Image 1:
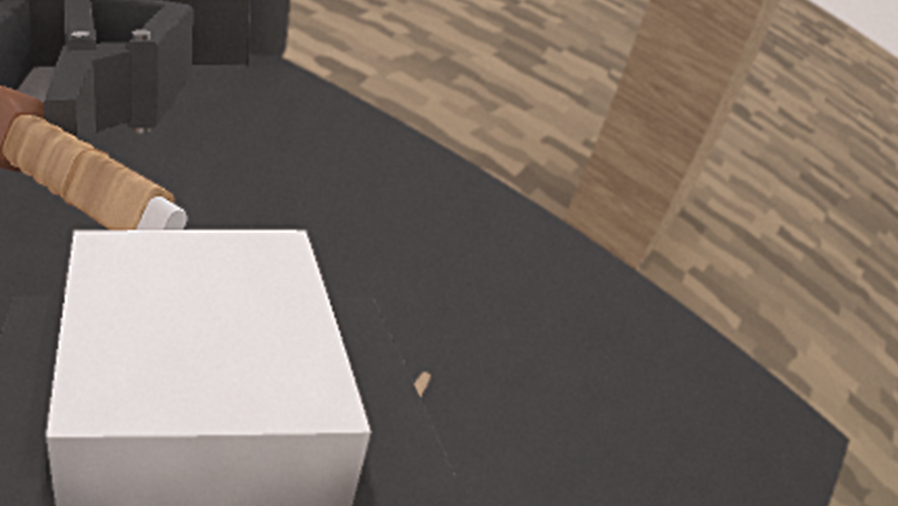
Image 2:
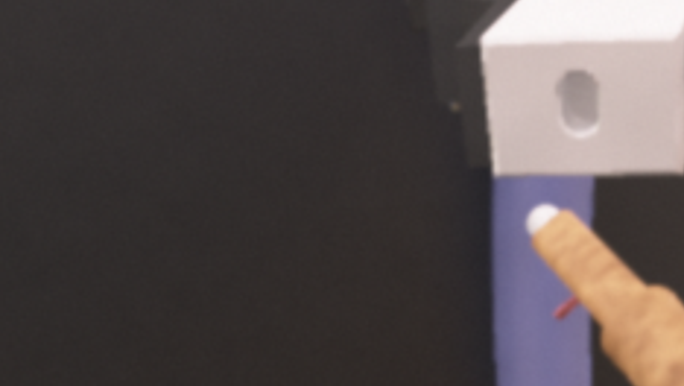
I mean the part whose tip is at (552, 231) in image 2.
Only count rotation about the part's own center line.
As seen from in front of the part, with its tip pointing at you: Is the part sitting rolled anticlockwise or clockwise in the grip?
Clockwise

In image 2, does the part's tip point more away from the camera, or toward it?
Away

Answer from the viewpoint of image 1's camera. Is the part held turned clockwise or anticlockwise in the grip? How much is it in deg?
Clockwise, 30°
